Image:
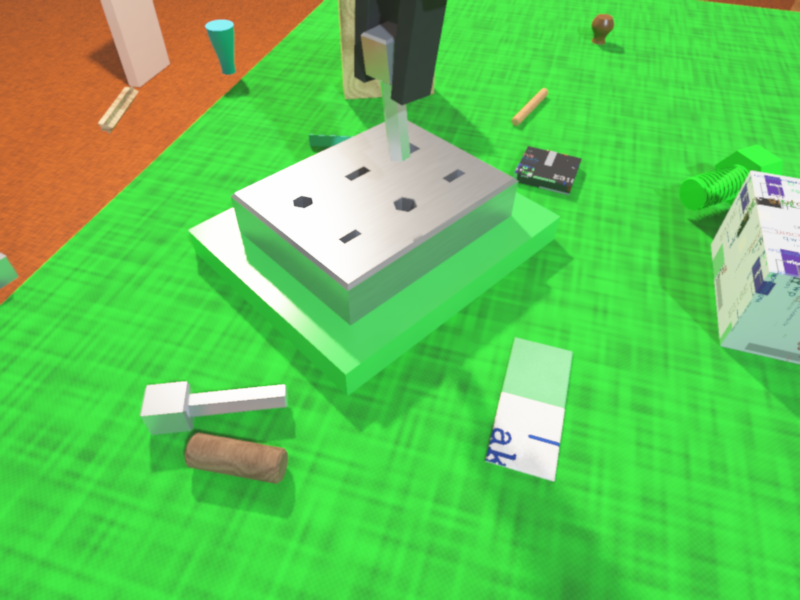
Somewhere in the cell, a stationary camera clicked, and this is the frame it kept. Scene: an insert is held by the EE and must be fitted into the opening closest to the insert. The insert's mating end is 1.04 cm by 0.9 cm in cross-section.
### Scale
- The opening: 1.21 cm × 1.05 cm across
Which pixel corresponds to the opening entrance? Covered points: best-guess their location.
(405, 204)
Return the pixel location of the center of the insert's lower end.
(399, 156)
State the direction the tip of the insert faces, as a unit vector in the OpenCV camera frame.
[0.08, 0.68, 0.73]
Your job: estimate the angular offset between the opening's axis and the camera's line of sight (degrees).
53°
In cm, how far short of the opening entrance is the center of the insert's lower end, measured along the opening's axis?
2.62 cm
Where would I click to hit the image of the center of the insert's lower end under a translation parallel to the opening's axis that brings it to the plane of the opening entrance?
(398, 202)
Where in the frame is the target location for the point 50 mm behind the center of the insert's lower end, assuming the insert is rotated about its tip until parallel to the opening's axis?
(401, 47)
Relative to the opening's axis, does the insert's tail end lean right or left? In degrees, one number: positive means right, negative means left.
-6
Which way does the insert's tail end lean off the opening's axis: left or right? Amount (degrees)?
left, 6°
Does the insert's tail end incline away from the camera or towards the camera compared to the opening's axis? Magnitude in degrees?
towards, 1°
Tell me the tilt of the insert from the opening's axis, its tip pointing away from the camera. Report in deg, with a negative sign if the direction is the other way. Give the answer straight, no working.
+1
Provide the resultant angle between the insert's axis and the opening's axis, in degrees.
6°
